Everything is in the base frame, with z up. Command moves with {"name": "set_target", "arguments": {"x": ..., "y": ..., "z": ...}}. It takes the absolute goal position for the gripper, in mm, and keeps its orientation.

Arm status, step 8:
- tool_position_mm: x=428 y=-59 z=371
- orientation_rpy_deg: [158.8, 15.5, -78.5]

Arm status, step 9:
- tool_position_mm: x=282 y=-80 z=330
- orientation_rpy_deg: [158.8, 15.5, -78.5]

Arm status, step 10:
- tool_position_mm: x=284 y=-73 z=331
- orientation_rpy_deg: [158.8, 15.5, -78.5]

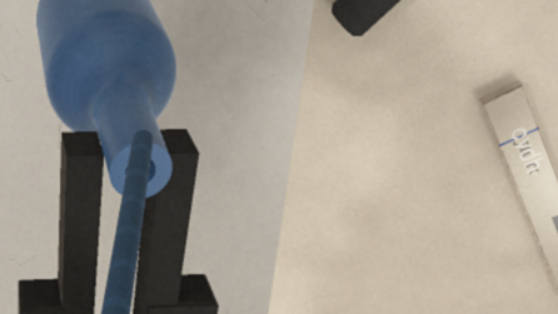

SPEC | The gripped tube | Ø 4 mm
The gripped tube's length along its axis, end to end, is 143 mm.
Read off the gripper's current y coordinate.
-73
